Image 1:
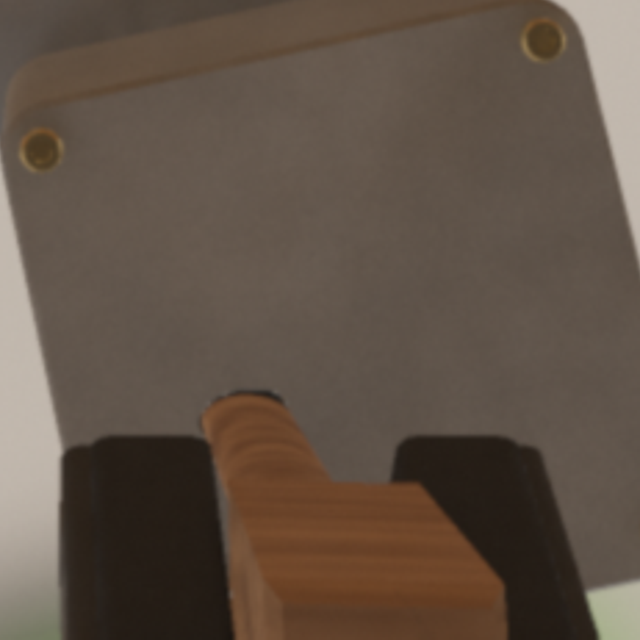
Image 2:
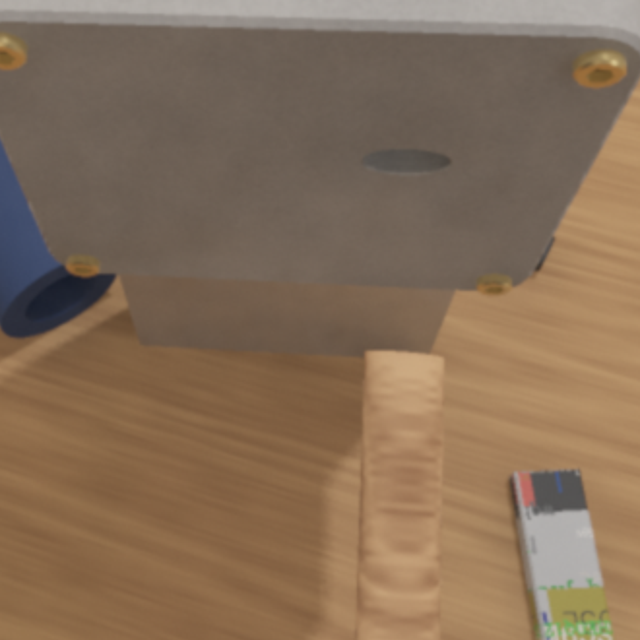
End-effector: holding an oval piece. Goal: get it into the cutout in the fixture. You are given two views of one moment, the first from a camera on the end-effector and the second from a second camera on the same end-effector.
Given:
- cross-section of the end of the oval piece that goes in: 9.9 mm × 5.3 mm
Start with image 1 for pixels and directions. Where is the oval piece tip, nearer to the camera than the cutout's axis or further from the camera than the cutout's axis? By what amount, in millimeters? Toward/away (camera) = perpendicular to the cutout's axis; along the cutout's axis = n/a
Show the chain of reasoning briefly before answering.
Image 1: tip at [247, 421], cutout at [244, 417]
Image 2: tip at [404, 355], cutout at [406, 162]
Let g be the gap along the axis, d the offset away from image 1's camera, and s the offset to the right in image 1
s ≈ 0.2 mm
In image 1 it looks 0.5 mm out along the axis: 0.38 g + 0.92 d = 0.5
In image 2 it looks 23.5 mm out along the axis: 0.88 g - 0.48 d - 0.02 s = 23.5
Solving: g = 22.0 mm, d = -8.6 mm
So: 8.6 mm nearer
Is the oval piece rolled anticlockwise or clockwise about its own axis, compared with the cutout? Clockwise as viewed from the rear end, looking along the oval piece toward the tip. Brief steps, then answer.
Across its tip, its midline runs from [202, 420] to [292, 422]
Matched to the cutout, that would run from [204, 431] to [291, 411]
So it's rolled about 13° clockwise
So: clockwise
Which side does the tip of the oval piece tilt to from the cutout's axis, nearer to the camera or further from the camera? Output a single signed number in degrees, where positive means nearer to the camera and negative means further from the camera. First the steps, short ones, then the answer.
If it were straight, the oval piece would be seen about 23° from end-on
It's seen about 11° from end-on
Its rear end leans 23 - 11 = 12° nearer to the camera, so its tip points further from the camera
So: -12
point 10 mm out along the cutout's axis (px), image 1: [255, 452]
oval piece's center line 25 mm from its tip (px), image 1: [273, 474]
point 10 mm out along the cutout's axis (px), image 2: [407, 235]
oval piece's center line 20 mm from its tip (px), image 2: [400, 525]
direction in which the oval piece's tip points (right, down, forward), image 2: [0.08, -0.96, 0.27]
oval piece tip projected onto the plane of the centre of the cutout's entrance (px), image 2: [402, 193]
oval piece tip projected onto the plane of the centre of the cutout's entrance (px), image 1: [224, 347]
